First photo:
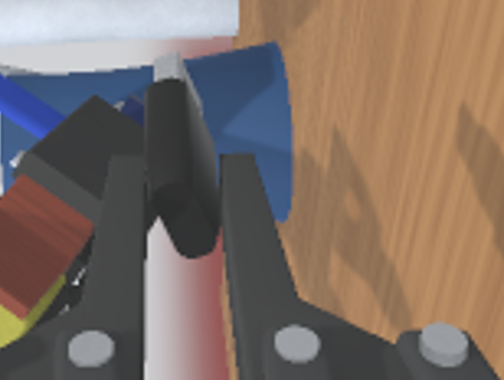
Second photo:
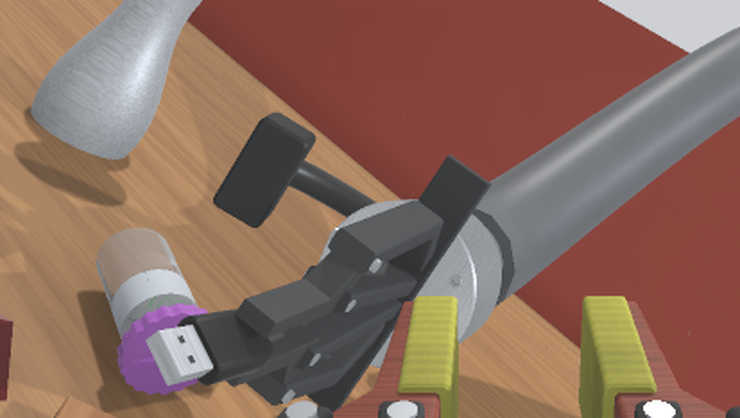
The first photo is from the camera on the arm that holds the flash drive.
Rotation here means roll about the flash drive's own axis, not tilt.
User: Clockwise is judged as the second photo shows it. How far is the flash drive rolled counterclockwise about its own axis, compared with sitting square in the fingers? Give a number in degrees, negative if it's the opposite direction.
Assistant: -21
